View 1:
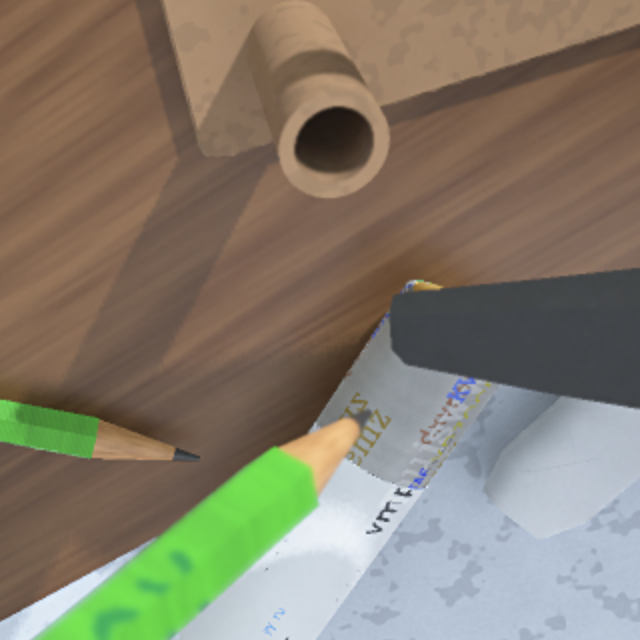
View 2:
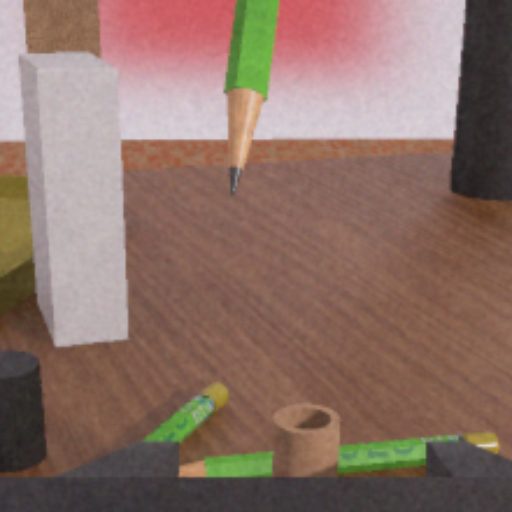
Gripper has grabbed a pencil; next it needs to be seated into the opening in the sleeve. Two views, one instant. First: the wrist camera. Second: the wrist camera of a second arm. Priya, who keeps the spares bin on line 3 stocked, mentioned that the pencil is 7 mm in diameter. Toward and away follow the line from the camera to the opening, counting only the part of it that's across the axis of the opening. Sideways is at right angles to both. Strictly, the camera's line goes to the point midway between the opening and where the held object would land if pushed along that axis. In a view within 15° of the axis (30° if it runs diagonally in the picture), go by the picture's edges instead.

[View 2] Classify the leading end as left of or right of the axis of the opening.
Left
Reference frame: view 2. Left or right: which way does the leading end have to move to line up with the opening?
Right
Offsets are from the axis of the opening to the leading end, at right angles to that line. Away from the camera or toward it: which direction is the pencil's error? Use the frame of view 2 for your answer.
Away from the camera.
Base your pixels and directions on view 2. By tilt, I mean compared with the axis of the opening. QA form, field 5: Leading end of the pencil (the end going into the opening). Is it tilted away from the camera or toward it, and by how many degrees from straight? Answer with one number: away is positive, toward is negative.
-32°
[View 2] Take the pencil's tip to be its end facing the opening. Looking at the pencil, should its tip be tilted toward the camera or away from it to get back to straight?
away
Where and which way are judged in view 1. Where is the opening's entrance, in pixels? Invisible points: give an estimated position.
[334, 145]
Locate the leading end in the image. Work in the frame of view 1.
[368, 412]
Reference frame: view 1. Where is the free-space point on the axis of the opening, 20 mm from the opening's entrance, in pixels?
[360, 205]
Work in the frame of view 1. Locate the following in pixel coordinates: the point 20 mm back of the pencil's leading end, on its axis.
[260, 504]
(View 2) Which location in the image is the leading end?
[232, 193]
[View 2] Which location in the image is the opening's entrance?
[307, 418]
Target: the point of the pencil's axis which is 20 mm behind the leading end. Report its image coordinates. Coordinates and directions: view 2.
[248, 75]
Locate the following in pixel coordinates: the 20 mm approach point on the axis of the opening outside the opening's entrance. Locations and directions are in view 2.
[311, 307]
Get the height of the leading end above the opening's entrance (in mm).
37.7
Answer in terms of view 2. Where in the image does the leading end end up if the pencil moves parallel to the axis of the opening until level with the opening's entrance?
[231, 409]
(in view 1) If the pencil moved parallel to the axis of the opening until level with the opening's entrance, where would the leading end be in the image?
[319, 264]
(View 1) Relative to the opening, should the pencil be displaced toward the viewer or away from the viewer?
Toward the viewer
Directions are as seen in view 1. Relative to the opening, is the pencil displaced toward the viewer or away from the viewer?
Away from the viewer
